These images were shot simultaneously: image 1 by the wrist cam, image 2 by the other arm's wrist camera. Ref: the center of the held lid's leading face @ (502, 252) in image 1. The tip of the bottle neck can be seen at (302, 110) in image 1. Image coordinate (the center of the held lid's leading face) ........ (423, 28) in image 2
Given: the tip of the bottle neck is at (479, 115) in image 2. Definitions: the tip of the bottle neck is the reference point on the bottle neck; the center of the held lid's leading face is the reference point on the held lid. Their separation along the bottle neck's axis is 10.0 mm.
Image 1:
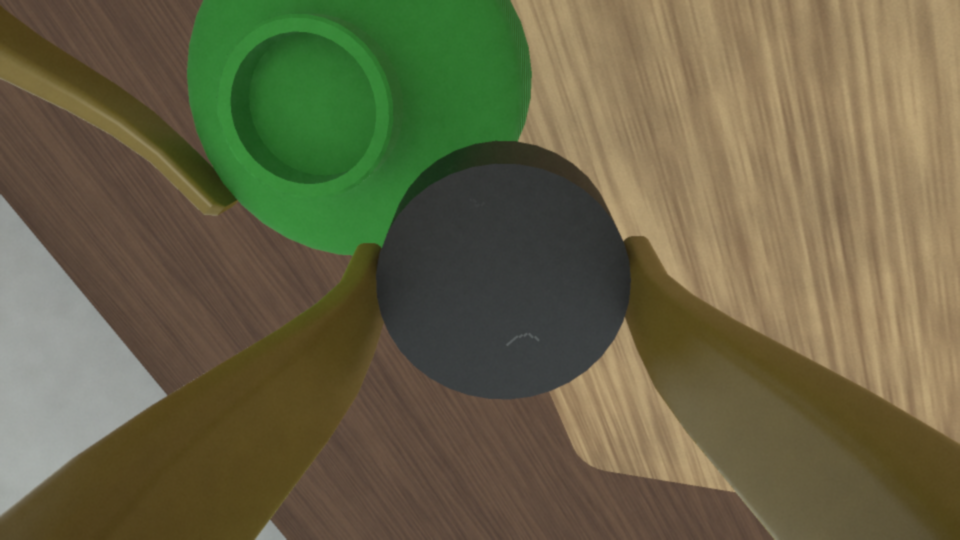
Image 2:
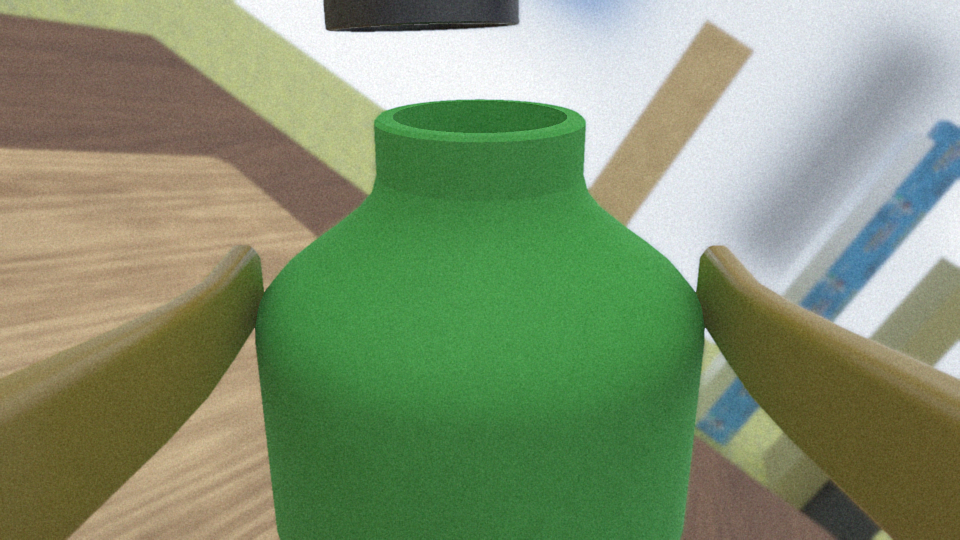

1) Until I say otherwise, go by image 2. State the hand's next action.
Swing the held lid's back end 7° nearer to the camera, pivoting on its leading end. Shift the held lid 10.0 mm to the right and 43.5 mm nearer to the camera. Then guide it straight on.
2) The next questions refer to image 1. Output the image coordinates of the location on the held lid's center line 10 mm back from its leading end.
(502, 272)
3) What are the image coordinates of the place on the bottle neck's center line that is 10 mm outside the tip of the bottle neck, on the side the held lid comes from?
(283, 116)
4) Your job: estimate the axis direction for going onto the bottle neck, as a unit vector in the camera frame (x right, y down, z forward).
[0.12, -0.30, 0.95]
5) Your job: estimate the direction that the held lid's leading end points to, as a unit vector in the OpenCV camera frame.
[0.02, -0.36, 0.93]
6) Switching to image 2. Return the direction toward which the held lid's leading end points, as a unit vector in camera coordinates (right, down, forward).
[0.03, 0.97, 0.26]
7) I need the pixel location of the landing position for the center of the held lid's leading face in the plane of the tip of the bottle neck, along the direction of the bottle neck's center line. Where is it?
(424, 77)
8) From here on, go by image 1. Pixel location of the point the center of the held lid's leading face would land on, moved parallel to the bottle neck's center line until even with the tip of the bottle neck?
(507, 237)
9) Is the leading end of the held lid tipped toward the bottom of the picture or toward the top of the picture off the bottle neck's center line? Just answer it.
up
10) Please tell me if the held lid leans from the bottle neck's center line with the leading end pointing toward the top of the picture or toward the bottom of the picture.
up
